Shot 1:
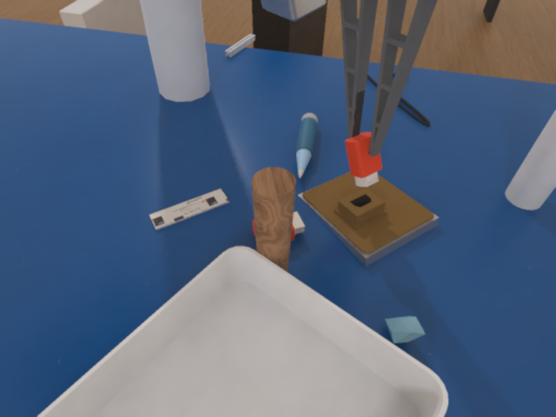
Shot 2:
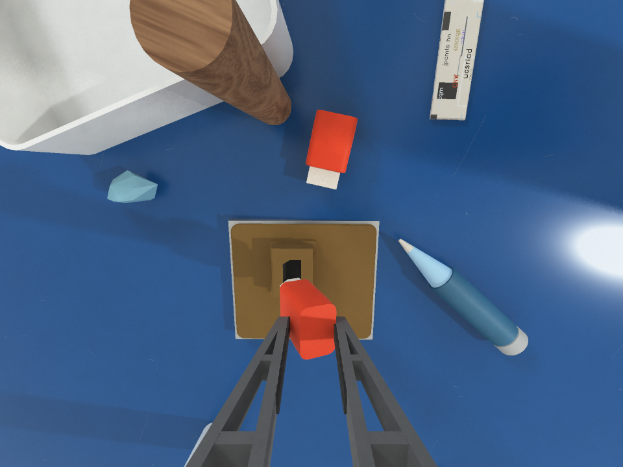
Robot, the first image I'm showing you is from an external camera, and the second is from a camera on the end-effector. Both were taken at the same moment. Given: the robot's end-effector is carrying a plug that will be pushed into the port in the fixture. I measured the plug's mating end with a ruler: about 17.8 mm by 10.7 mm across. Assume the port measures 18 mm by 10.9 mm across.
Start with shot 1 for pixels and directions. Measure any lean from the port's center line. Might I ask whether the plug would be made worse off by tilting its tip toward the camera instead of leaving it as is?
Yes

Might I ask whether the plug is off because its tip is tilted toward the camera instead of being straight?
Yes

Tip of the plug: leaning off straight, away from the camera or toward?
Toward

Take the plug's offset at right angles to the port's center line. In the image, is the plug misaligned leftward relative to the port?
No

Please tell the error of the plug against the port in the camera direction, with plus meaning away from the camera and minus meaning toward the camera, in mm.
+3.4 mm

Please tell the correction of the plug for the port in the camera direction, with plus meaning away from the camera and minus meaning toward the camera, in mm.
-3.4 mm

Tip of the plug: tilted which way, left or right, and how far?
16.3° to the right
